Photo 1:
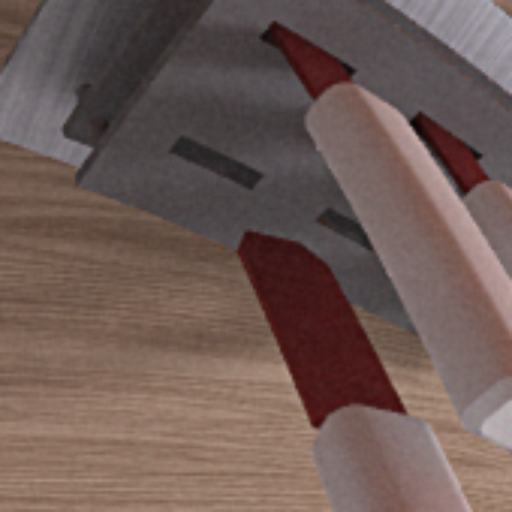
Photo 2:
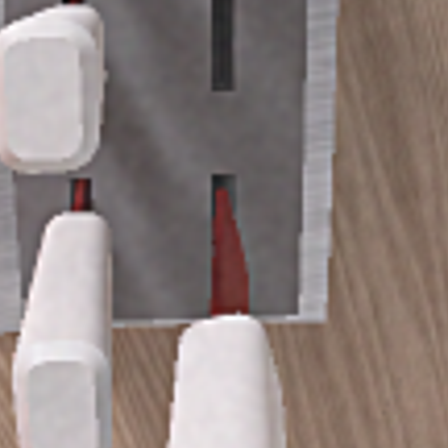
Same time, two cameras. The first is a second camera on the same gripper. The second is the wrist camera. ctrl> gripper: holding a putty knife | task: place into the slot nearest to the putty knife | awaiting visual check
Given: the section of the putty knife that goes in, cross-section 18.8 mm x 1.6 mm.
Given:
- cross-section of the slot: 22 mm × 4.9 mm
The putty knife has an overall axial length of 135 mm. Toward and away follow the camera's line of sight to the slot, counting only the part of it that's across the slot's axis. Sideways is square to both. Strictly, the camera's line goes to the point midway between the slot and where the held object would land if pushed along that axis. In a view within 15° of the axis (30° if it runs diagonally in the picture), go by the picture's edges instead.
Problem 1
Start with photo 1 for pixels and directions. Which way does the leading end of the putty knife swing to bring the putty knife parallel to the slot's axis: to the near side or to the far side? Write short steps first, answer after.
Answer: If it were straight, the putty knife would be seen about 43° from end-on
It's seen about 33° from end-on
Its back end leans 43 - 33 = 10° to the near side, so its leading end points to the far side
So: near side
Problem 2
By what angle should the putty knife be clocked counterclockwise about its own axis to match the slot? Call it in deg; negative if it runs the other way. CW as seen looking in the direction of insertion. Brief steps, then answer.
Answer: Across its leading end, its midline runs from (245, 231) to (300, 244)
Matched to the slot, that would run from (248, 224) to (296, 250)
So it's rolled about 15° counterclockwise
So: -15
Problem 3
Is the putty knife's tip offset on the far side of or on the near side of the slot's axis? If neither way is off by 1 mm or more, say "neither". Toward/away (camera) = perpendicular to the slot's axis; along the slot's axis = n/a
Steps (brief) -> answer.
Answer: Photo 1: leading end at (272, 237), slot at (217, 163)
Photo 2: leading end at (232, 218), slot at (222, 221)
Let g be the gap along the axis, d the offset away from photo 1's camera, and s the offset to the right in photo 1
s ≈ 3.9 mm
In photo 1 it looks 17.9 mm out along the axis: 0.61 g + 0.79 d - 0.01 s = 17.9
In photo 2 it looks 0.2 mm out along the axis: 0.26 g - 0.53 d - 0.81 s = 0.2
Solving: g = 23.0 mm, d = 4.9 mm
So: far side
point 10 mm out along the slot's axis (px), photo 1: (229, 189)
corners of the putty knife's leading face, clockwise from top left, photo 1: (245, 229), (300, 242), (299, 246), (244, 233)
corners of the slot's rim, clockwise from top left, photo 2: (212, 174), (233, 173), (233, 267), (212, 267)
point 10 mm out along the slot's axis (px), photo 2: (227, 232)
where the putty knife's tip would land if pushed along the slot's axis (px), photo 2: (220, 194)
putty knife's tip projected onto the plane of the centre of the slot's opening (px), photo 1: (242, 172)
